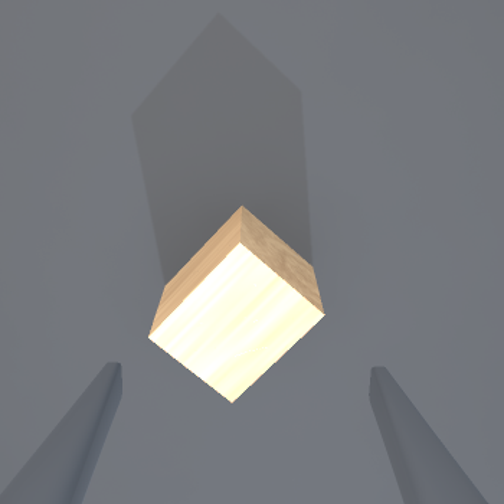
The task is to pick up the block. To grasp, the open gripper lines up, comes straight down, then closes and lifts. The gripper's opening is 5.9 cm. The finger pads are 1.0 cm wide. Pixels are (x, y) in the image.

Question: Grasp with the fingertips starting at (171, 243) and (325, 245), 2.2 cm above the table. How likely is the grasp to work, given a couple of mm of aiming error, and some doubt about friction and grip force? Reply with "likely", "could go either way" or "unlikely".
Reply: unlikely
